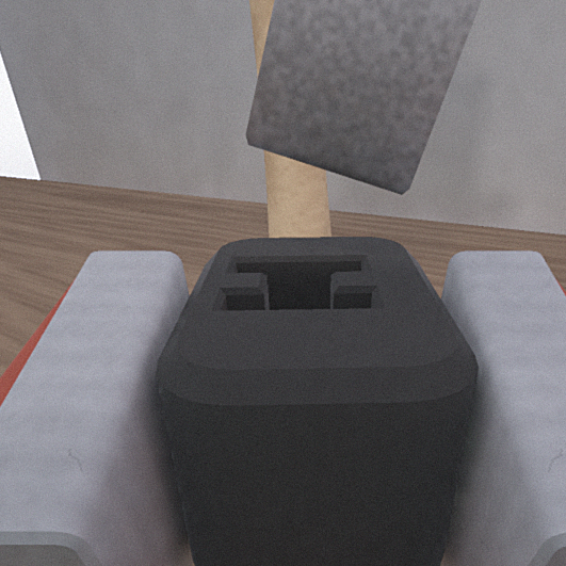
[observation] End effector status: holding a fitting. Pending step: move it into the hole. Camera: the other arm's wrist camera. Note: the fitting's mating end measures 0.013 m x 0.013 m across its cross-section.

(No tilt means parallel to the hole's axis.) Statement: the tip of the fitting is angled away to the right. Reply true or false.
false
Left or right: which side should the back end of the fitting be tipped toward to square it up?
Left
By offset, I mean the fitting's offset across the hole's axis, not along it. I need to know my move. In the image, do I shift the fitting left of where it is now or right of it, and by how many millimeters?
Left of it, 2 mm
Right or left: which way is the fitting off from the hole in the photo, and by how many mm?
Right, 2 mm
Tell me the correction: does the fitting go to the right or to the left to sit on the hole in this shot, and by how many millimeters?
To the left, 2 millimeters
